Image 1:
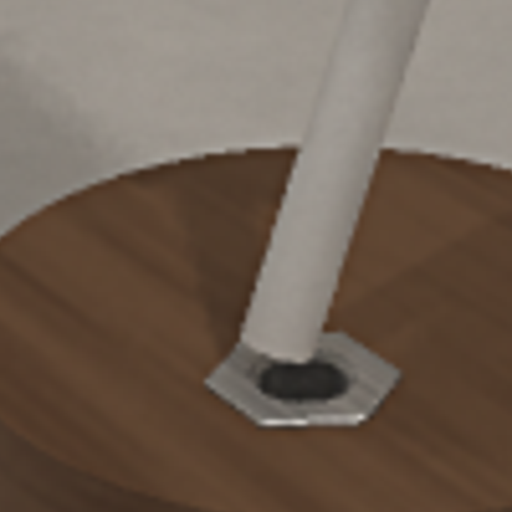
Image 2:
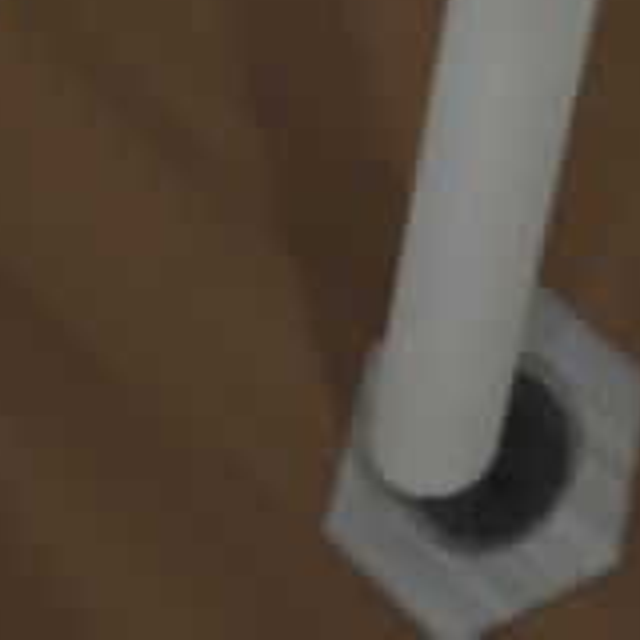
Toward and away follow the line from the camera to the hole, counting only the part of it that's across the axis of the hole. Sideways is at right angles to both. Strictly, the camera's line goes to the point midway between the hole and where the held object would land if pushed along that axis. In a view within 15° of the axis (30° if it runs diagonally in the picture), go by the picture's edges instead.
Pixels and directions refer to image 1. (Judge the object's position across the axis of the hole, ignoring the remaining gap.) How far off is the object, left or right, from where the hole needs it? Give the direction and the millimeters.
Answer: 3 mm left

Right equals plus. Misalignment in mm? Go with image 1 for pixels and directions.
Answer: -3 mm

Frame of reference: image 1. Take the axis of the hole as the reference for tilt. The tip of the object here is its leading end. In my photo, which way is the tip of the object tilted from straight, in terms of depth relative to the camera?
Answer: Toward the camera

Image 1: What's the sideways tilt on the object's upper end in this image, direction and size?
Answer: Right, 16.7°

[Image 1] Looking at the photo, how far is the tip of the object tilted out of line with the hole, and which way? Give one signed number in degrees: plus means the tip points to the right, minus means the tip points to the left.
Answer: -16.7°

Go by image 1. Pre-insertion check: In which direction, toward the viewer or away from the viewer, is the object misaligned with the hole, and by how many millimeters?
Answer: Away from the viewer, 1 mm
